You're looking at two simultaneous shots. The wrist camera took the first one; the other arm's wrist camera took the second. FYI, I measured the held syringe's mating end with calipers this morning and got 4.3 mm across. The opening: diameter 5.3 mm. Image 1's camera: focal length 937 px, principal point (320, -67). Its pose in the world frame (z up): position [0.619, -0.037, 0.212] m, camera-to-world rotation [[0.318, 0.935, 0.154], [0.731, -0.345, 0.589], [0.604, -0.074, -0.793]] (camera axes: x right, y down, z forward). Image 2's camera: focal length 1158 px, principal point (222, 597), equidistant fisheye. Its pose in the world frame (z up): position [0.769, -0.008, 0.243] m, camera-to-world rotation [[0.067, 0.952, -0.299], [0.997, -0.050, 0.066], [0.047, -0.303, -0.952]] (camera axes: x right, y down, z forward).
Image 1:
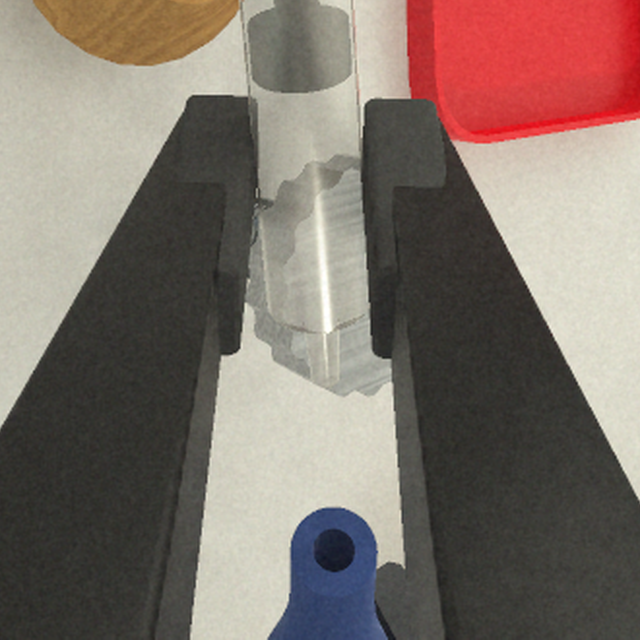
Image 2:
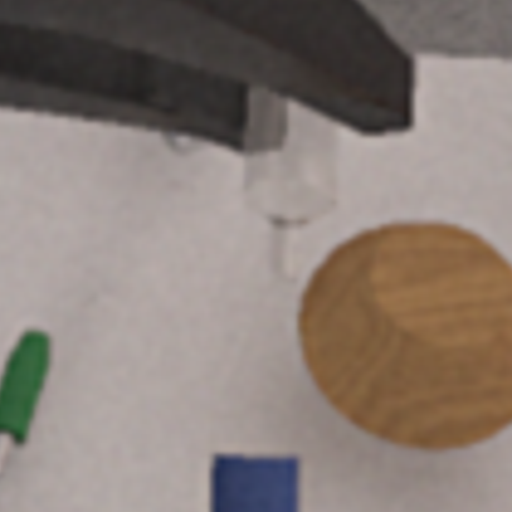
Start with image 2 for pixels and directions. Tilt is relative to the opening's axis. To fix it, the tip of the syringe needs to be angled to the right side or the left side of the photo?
It needs to be angled to the right side.
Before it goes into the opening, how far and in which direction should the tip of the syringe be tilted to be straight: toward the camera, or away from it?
11.9° away from the camera
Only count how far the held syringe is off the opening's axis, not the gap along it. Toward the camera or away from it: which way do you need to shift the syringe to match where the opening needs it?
Toward
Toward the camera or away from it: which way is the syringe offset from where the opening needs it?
Away
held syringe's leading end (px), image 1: (325, 377)
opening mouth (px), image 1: (334, 549)
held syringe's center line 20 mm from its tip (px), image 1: (314, 231)
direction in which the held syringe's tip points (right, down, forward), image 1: [0.07, 0.96, 0.26]
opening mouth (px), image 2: (256, 455)
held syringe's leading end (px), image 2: (282, 278)
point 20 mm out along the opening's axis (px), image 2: (260, 293)
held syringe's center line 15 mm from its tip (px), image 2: (290, 173)
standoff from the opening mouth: 22.8 mm
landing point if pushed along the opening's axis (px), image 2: (278, 455)
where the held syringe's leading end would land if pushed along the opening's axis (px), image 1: (321, 497)
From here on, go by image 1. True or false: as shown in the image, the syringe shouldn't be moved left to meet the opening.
True
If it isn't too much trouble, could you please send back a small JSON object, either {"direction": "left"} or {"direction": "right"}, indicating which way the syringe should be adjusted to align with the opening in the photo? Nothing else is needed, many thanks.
{"direction": "right"}
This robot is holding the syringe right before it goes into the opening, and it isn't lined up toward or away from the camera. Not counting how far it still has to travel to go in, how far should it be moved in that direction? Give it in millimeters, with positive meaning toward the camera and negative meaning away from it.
+6.6 mm
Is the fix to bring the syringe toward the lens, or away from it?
Toward the lens, 6.6 mm.
